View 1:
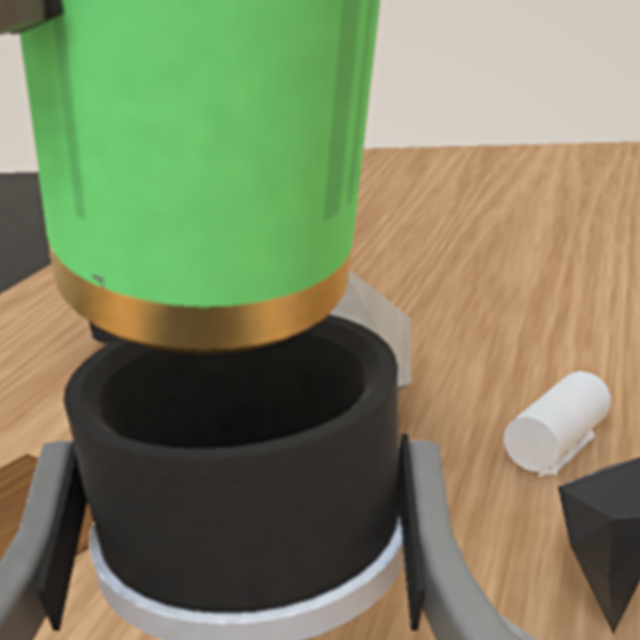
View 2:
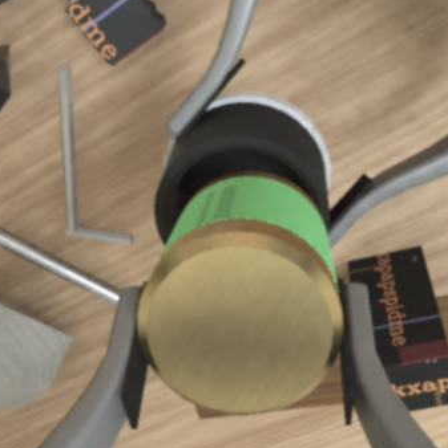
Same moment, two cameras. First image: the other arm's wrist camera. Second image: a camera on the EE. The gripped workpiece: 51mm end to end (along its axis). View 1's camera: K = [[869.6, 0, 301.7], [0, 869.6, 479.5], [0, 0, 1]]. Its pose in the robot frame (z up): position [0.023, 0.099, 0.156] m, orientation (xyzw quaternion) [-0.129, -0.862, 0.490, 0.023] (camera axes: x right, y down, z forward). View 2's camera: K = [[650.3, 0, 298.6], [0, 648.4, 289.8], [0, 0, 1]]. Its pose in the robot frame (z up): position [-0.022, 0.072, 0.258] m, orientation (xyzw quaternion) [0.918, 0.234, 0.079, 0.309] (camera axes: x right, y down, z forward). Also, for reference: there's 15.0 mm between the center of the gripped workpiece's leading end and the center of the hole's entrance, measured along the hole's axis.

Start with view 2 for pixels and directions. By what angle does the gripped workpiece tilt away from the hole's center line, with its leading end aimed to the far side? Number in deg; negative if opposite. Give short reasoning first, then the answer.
If it were straight, the gripped workpiece would be seen about 31° from end-on
It's seen about 19° from end-on
Its back end leans 31 - 19 = 12° to the near side, so its leading end points to the far side
=> 12
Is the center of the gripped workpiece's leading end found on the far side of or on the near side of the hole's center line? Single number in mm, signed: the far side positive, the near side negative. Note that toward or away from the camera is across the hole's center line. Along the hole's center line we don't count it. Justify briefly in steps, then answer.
View 2: leading end at [252, 242], hole at [242, 218]
View 1: leading end at [203, 280], hole at [231, 371]
Let g be the gap along the axis, d the offset away from view 2's camera, and s the offset to the right in view 2
s ≈ 3.3 mm
In view 2 it looks 5.7 mm out along the axis: 0.49 g + 0.87 d - 0.02 s = 5.7
In view 1 it looks 12.1 mm out along the axis: 0.9 g + 0.38 d - 0.2 s = 12.1
Solving: g = 14.9 mm, d = -1.8 mm
=> -1.8
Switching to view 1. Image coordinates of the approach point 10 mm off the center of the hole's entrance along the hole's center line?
[222, 305]
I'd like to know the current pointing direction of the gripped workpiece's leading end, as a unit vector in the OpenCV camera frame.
[-0.07, 0.74, 0.67]
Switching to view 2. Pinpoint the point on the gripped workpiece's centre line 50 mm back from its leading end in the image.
[240, 332]
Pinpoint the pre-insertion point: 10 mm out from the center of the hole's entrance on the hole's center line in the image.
[240, 237]
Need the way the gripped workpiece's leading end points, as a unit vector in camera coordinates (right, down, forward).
[-0.02, -0.39, 0.92]
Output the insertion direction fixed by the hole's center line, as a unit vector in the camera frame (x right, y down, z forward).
[-0.01, -0.58, 0.82]
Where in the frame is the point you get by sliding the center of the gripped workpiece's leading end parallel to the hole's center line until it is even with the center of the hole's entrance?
[255, 214]
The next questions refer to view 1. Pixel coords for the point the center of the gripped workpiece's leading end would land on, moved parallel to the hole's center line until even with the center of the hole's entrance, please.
[217, 382]
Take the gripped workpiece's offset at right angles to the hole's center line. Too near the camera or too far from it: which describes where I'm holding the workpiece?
Too near the camera.
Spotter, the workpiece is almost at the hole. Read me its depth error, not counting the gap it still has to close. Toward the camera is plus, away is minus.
+3.1 mm
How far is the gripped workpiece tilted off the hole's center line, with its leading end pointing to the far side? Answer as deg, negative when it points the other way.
10
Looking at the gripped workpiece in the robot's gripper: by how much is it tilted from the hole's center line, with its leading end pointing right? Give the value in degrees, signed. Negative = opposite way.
-6
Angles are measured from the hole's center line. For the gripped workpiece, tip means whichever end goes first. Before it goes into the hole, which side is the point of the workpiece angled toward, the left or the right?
It's angled toward the left.
